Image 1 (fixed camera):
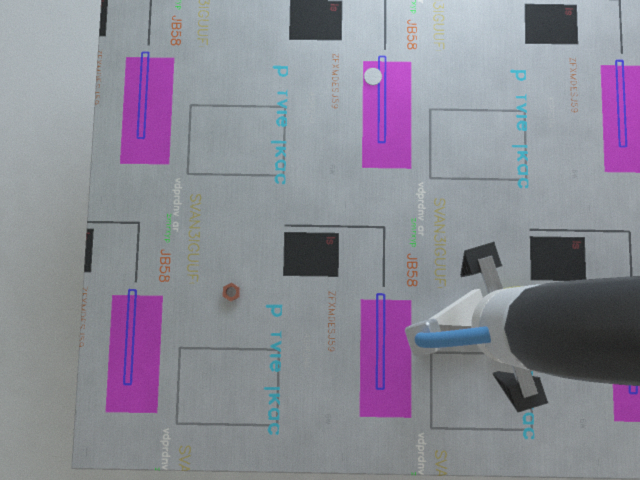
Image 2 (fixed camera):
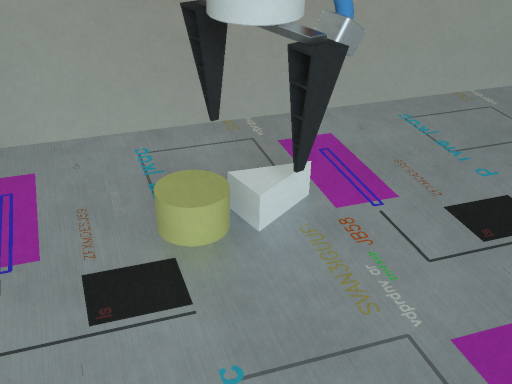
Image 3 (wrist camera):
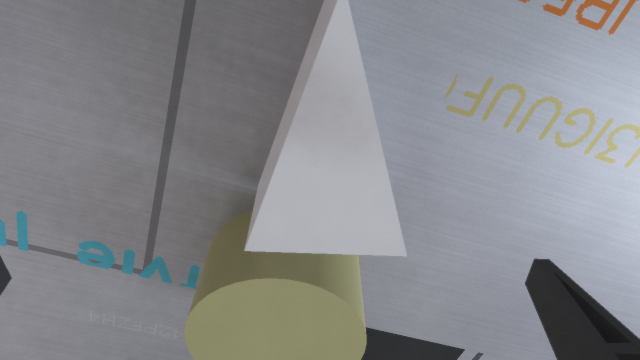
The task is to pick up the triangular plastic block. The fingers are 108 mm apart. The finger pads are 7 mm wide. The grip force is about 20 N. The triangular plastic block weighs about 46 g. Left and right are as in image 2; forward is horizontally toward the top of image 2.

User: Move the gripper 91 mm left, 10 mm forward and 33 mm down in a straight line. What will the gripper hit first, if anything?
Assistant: The plastic cylinder
